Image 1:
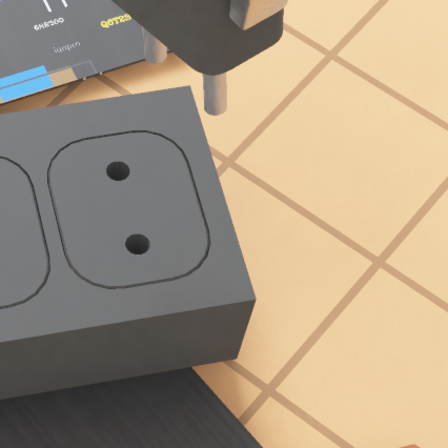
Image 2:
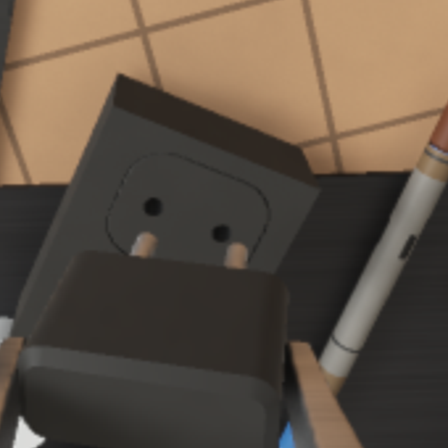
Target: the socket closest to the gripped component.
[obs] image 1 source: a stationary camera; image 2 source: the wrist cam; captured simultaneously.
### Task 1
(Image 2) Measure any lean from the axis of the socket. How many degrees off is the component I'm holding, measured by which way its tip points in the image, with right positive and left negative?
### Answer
11.7°

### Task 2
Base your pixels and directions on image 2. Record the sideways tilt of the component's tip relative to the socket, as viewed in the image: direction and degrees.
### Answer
Right, 11.7°

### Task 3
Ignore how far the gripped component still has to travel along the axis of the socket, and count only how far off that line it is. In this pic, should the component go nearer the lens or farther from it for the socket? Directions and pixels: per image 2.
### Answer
Farther

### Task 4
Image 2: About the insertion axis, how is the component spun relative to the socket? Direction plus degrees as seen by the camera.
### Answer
CCW 22.7°

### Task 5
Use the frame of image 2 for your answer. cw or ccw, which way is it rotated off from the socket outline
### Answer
ccw

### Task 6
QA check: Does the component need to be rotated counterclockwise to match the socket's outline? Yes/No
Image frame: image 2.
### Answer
No
